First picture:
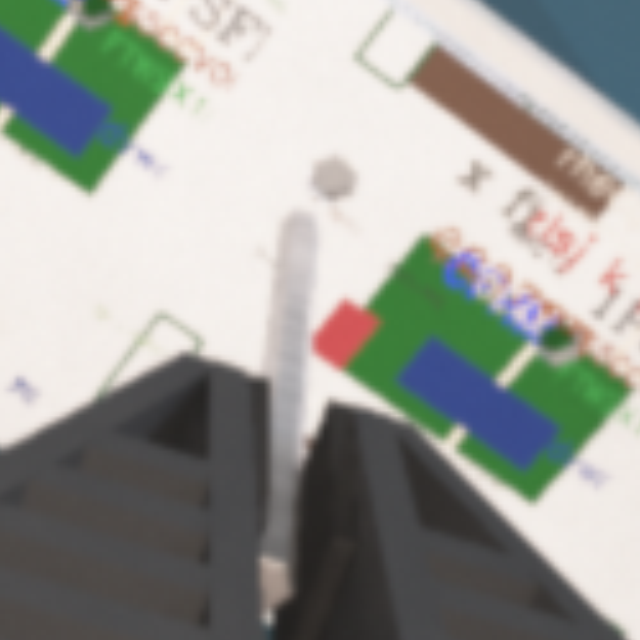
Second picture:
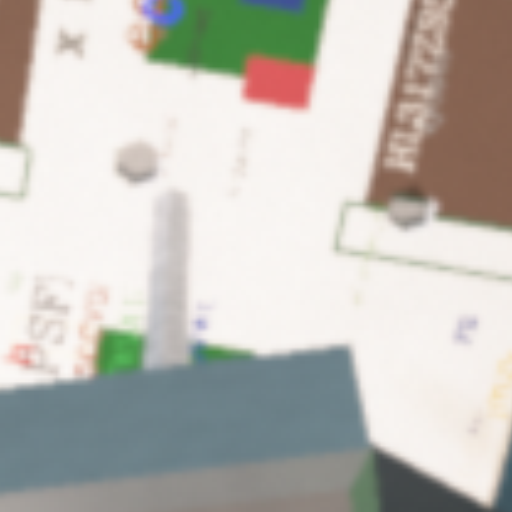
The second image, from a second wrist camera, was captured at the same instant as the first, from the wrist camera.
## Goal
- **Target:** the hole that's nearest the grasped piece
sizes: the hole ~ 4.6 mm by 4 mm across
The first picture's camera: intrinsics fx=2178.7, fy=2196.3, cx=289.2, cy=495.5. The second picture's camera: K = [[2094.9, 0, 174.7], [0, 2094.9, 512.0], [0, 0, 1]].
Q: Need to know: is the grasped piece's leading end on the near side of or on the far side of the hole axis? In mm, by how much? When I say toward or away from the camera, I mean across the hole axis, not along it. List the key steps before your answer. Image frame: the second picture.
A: The second picture: tip at x=172, y=205, hole at x=138, y=163
The first picture: tip at x=299, y=226, hole at x=332, y=180
Let g be the gap along the axis, d the offset away from the second picture's camera, and s the offset to the right in the second picture
s ≈ 3.2 mm
In the second picture it looks 3.5 mm out along the axis: 0.3 g + 0.95 d - 0.03 s = 3.5
In the first picture it looks 4.0 mm out along the axis: 0.31 g - 0.49 d + 0.81 s = 4.0
Solving: g = 7.0 mm, d = 1.6 mm
So: Far side, 1.6 mm

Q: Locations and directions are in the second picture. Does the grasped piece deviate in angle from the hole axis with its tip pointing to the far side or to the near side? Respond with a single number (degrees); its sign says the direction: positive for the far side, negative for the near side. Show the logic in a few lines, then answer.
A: If it were straight, the grasped piece would be seen about 19° from end-on
It's seen about 21° from end-on
Its tail end leans 21 - 19 = 2° to the far side, so its tip points to the near side
So: -2

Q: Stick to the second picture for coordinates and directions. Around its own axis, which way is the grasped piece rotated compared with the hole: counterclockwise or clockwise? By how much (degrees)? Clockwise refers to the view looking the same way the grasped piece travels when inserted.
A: Unclear from this view: probably between 8° counterclockwise and 38° counterclockwise. A closer look or another angle would help.

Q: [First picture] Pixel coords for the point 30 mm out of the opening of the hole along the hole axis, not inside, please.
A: x=337, y=300

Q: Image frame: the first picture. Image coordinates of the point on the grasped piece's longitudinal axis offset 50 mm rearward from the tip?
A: x=276, y=455

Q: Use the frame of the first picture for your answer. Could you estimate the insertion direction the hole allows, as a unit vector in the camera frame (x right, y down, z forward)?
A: [0.01, -0.44, 0.90]

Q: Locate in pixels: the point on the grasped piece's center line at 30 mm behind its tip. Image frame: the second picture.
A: x=167, y=342

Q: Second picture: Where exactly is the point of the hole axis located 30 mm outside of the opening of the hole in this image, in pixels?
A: x=132, y=278

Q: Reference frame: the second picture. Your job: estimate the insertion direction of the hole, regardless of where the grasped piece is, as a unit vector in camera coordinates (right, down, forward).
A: [0.00, -0.46, 0.89]

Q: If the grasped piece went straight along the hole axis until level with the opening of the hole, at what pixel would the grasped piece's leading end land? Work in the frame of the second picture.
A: x=172, y=181

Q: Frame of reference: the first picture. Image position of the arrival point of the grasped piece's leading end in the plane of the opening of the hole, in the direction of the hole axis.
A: x=300, y=202
